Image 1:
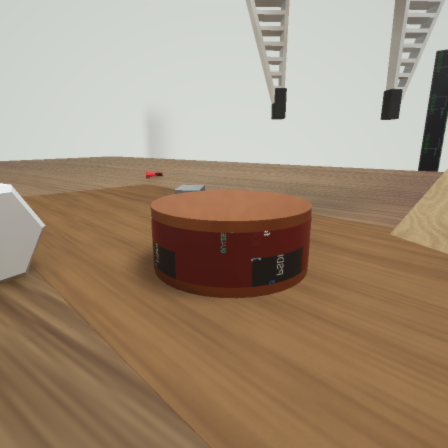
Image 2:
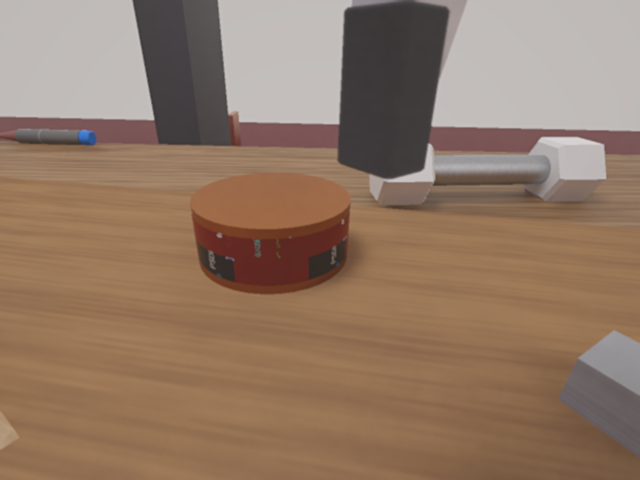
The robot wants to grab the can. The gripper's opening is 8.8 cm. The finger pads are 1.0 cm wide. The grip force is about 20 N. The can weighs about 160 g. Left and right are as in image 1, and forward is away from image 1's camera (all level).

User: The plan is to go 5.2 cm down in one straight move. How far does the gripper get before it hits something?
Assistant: All the way
